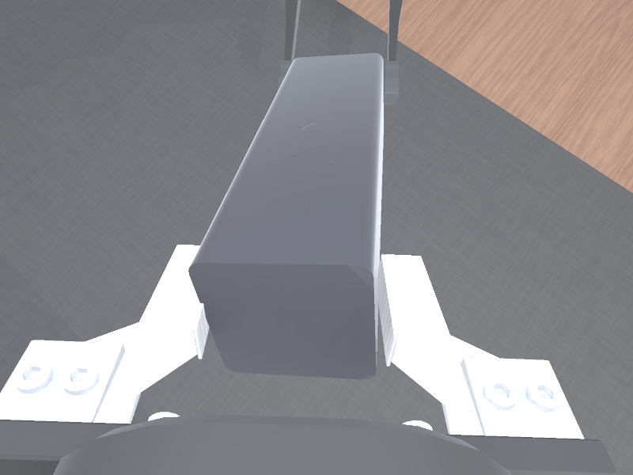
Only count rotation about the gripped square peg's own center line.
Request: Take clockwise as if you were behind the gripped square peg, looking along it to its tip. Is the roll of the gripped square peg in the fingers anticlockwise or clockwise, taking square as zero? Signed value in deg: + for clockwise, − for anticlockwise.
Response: -9.1
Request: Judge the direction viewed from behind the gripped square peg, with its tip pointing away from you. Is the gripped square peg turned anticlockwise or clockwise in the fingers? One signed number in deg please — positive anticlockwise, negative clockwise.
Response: 9.1
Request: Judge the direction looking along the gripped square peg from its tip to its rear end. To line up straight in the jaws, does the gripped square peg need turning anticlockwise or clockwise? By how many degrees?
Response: 9.1° anticlockwise
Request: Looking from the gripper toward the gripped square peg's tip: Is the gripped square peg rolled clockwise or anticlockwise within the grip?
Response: Anticlockwise
